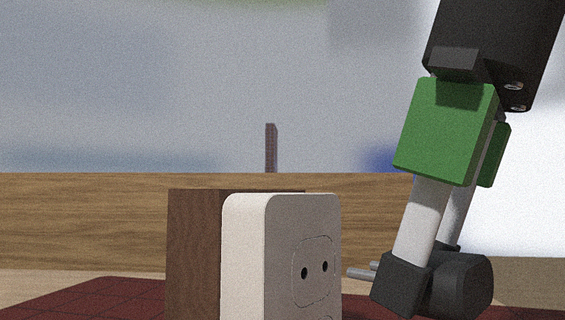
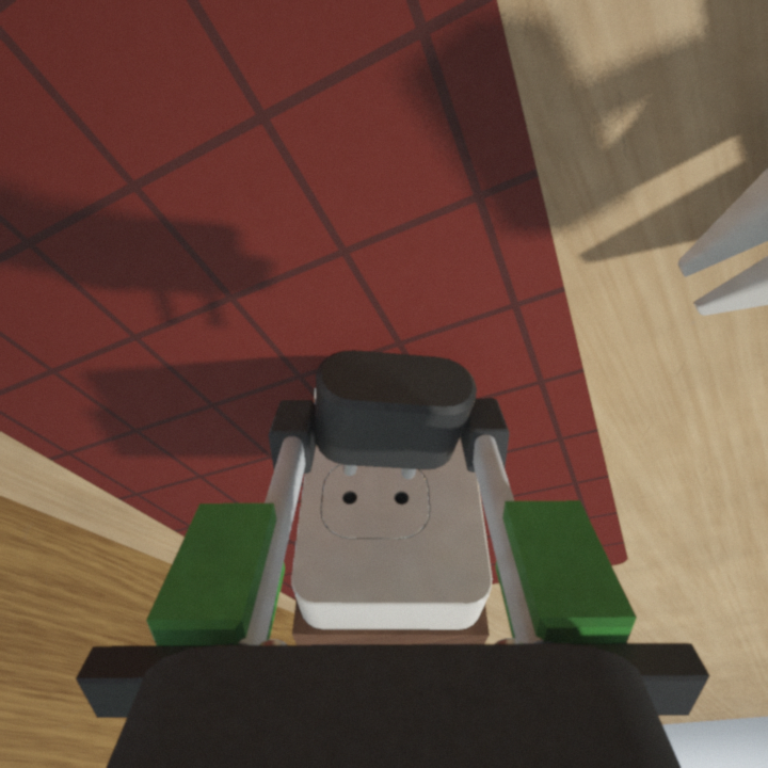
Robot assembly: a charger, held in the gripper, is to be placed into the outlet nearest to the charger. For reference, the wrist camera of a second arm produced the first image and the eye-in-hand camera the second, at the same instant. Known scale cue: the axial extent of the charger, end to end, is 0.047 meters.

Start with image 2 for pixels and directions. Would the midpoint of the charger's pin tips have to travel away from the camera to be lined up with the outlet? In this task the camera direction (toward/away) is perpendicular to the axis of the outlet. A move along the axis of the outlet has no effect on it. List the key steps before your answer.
Image 2: tip at (378, 472), outlet at (375, 497)
Image 1: tip at (360, 268), outlet at (315, 269)
Let g be the gap along the axis, d the offset away from image 2's camera, and s the offset to the right in image 2
s ≈ 1.1 mm
In image 2 it looks 8.1 mm out along the axis: 0.48 g + 0.88 d - 0.01 s = 8.1
In image 1 it looks 19.7 mm out along the axis: 0.85 g + 0.15 d - 0.51 s = 19.7
Solving: g = 24.6 mm, d = -4.2 mm
Final answer: Yes
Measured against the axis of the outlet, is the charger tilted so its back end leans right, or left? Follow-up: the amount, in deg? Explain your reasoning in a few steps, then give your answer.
Tip at (378, 472)
30 mm back along its center line: (389, 417)
If it were straight, that would be at (378, 415)
The difference has a component of 11.0 px right
At about 3.58 px/mm, that's 11.0 / 3.58 = 3.1 mm
Its back end leans asin(3.1 / 30) = 6° that way, so its tip points left
Final answer: Right, 6 degrees
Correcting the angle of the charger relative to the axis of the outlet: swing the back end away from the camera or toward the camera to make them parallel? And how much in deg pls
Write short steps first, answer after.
Tip at (378, 472)
30 mm back along its center line: (389, 417)
If it were straight, that would be at (378, 415)
The difference has a component of 2.5 px toward the camera
At about 2.83 px/mm, that's 2.5 / 2.83 = 0.9 mm
Its back end leans asin(0.9 / 30) = 2° that way, so its tip points away from the camera
Final answer: Away, 2 degrees
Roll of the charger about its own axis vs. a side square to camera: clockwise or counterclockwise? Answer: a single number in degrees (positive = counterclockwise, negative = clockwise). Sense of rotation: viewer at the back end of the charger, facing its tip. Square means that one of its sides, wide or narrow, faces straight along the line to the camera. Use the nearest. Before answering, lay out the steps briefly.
Across its tip, its midline runs from (343, 470) to (414, 474)
Square to the camera, that would run from (343, 465) to (413, 479)
So it's rolled about 9° counterclockwise
Final answer: 9
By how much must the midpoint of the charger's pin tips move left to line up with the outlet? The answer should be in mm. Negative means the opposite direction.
1.1
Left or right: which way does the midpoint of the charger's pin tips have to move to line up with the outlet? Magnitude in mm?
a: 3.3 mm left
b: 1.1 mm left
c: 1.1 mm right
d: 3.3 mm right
b
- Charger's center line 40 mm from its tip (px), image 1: (457, 284)
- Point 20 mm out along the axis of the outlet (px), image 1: (352, 276)
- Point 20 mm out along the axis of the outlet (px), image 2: (375, 468)
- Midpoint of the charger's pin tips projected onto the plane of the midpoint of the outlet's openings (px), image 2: (378, 508)
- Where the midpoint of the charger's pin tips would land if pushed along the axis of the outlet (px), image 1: (313, 261)
